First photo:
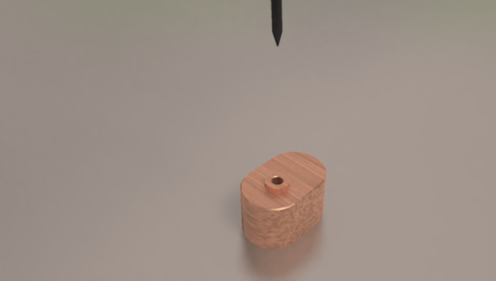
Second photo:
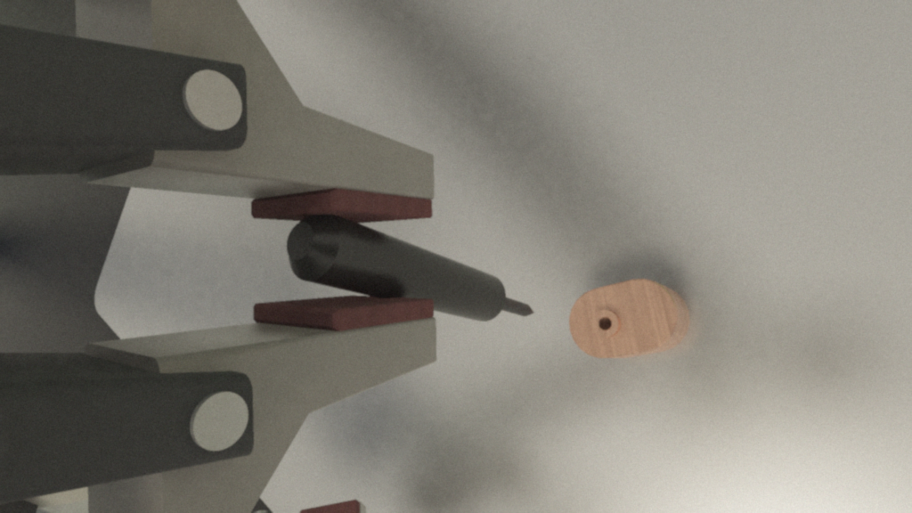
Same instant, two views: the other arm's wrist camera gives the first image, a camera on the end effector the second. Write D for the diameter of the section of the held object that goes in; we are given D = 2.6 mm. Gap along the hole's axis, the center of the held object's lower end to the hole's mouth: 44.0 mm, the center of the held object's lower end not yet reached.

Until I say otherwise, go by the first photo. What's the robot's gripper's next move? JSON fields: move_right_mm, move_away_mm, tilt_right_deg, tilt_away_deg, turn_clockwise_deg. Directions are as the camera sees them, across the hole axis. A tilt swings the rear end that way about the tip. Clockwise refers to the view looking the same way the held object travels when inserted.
{"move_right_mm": 0.3, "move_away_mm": 0.2, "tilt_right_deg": 2, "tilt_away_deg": -3, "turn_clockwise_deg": 0}
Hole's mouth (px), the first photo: (277, 180)
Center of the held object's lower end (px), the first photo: (277, 46)
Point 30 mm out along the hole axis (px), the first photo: (278, 94)
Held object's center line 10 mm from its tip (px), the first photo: (276, 6)
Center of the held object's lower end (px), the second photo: (533, 312)
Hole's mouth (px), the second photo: (604, 323)
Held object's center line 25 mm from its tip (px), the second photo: (468, 292)
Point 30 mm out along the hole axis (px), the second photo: (561, 316)
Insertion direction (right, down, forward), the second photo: [0.55, 0.14, 0.83]
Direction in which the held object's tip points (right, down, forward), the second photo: [0.54, 0.20, 0.82]
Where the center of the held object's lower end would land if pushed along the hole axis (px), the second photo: (603, 323)
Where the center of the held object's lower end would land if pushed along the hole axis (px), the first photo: (276, 180)
